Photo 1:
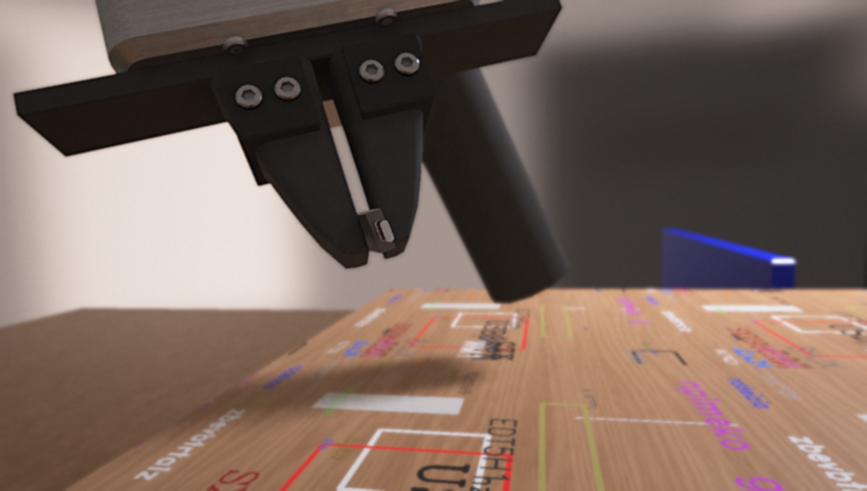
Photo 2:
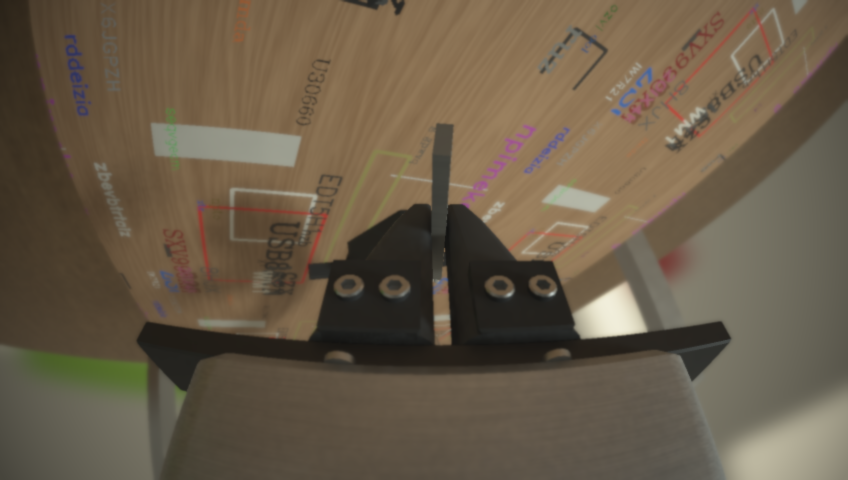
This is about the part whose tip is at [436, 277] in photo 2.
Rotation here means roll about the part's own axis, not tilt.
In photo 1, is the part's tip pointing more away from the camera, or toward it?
Toward

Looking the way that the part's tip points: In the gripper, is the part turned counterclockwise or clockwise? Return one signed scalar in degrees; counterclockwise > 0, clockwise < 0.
-6.1

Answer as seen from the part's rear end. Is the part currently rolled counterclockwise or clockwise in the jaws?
Clockwise

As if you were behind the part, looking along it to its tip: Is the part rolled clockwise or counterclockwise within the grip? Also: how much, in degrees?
6.1 degrees clockwise

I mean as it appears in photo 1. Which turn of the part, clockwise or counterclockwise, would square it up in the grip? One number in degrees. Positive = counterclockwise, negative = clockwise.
-6.1
